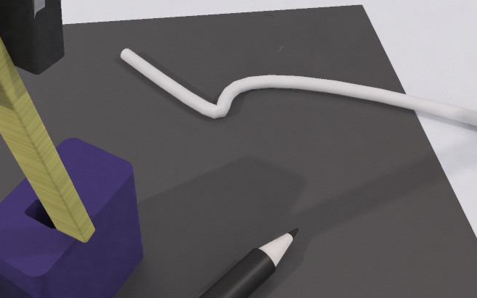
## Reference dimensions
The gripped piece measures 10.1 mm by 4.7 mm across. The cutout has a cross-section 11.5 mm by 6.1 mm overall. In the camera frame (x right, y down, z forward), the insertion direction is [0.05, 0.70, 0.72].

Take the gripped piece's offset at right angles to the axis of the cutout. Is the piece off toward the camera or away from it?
toward

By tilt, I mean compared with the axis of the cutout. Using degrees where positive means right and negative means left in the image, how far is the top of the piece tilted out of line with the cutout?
-8°

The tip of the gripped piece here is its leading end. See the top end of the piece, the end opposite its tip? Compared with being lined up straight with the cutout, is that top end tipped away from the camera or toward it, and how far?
Toward the camera, 2 degrees.

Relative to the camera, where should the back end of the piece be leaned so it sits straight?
Away from the camera

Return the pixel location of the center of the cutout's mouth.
[45, 213]

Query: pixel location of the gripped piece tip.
[75, 228]

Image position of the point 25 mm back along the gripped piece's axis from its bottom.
[45, 173]

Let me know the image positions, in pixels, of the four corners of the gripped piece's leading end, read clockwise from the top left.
[65, 214], [96, 228], [86, 243], [55, 228]

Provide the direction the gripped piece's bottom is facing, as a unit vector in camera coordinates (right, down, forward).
[0.17, 0.62, 0.76]

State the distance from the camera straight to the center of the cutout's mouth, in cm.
17.0 cm

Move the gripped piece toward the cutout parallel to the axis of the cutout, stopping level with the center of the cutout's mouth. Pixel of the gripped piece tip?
[77, 237]
